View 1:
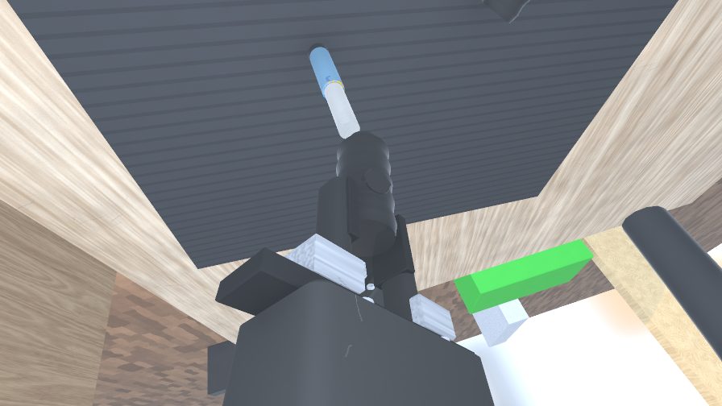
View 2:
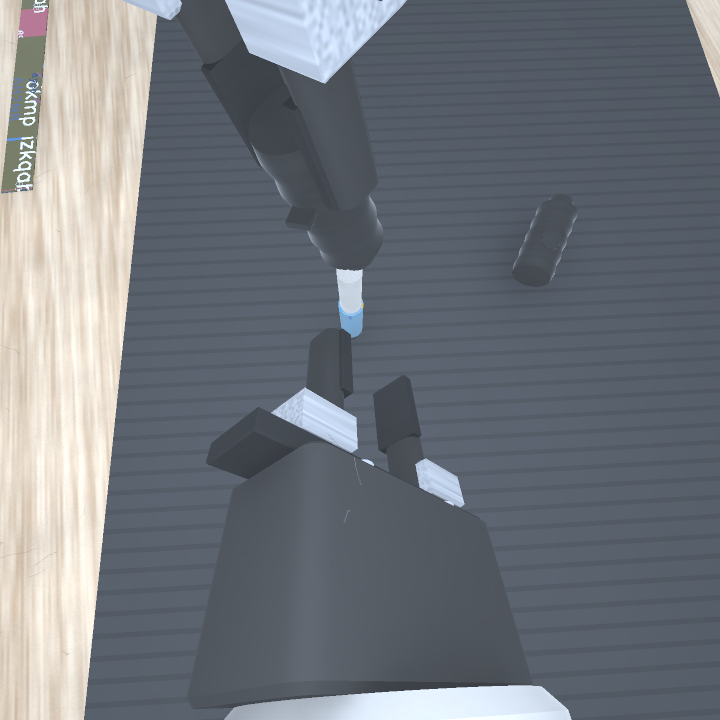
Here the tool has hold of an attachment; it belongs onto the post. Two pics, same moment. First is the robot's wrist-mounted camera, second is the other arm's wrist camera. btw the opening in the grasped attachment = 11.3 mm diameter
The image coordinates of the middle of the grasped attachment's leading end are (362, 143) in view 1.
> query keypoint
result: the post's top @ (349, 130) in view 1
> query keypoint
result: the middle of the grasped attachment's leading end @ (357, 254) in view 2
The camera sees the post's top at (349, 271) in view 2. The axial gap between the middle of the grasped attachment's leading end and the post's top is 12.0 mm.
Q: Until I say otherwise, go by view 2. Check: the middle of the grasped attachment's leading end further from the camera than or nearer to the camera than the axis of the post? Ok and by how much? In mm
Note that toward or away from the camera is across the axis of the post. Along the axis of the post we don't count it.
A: 1.1 mm further

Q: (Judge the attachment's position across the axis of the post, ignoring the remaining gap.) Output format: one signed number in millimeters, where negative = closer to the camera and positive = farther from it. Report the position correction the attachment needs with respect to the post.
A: -1.1

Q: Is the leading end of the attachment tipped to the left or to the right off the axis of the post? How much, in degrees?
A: 16° right

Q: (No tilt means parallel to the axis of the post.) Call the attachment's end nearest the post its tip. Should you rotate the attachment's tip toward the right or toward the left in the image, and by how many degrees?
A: Toward the left, 16°

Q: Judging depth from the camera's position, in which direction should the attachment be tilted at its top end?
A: Toward the camera's position

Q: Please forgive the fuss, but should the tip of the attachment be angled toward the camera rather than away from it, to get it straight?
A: No
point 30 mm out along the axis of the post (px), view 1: (366, 171)
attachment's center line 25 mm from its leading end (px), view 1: (363, 177)
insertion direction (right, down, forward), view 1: [-0.28, -0.76, 0.59]
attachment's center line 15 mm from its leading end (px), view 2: (346, 230)
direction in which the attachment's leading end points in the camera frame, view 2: [0.27, 0.28, 0.92]
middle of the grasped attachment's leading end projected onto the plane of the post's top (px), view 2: (357, 268)
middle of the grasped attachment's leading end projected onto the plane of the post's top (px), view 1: (356, 128)
